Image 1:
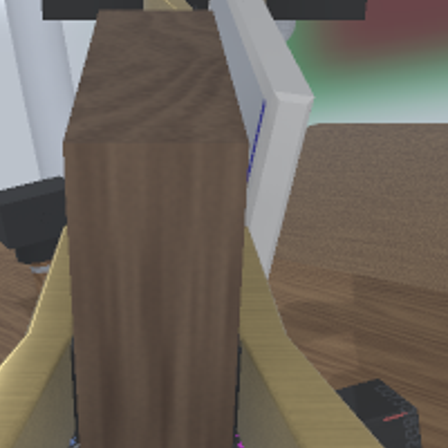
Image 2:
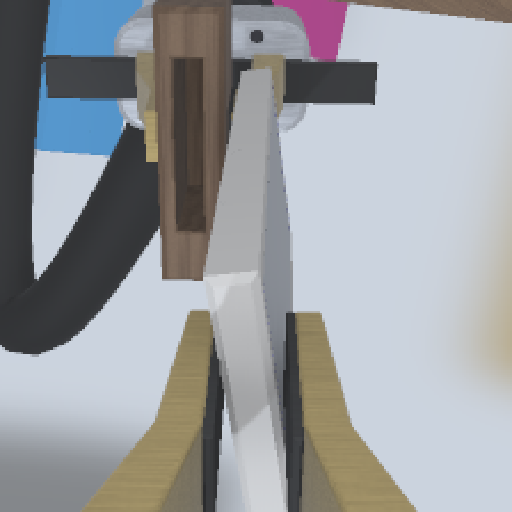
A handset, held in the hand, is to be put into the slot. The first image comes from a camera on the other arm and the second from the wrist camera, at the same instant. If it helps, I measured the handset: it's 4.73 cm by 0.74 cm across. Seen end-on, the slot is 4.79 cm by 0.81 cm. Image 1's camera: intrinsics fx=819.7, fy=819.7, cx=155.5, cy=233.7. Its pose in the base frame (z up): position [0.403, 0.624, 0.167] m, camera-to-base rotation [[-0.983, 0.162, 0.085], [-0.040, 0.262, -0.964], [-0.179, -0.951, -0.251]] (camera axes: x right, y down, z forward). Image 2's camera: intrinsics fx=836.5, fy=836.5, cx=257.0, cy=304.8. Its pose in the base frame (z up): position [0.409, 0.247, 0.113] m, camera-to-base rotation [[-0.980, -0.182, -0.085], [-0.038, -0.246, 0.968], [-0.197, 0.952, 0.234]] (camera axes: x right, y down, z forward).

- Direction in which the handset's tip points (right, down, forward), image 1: [0.02, 0.50, -0.87]
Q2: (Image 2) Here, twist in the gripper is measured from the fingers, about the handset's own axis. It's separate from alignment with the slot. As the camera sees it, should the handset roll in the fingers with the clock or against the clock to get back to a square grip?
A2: with the clock
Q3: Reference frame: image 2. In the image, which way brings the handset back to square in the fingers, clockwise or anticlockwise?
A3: clockwise
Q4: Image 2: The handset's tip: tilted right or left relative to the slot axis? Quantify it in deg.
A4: 1° right
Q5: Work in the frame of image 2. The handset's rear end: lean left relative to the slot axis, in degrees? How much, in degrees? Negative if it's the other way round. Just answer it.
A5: 1
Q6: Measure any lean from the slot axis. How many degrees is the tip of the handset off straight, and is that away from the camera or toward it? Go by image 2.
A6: 2°, toward the camera
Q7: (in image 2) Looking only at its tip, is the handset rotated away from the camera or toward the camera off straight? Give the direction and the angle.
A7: Toward the camera, 2°
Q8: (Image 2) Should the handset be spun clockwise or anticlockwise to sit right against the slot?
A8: clockwise
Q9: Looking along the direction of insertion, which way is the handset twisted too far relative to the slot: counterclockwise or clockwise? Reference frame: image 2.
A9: counterclockwise
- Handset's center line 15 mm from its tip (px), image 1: [256, 178]
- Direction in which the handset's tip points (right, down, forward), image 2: [0.03, -0.48, 0.88]
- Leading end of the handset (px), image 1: [266, 213]
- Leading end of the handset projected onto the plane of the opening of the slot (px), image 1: [268, 222]
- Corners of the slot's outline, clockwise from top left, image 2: [171, 58], [203, 59], [205, 232], [176, 231]
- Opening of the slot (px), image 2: [189, 149]
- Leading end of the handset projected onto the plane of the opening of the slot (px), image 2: [267, 152]
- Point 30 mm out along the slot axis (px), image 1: [154, 162]
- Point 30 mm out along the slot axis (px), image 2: [179, 185]
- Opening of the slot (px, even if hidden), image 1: [154, 224]
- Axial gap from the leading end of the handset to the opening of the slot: 3.7 mm
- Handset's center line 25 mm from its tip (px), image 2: [266, 190]
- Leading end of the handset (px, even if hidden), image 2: [267, 156]
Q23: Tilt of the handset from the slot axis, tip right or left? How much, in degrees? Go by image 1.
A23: 1° right
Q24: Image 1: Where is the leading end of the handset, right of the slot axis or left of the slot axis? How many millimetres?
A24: 21.1 mm right
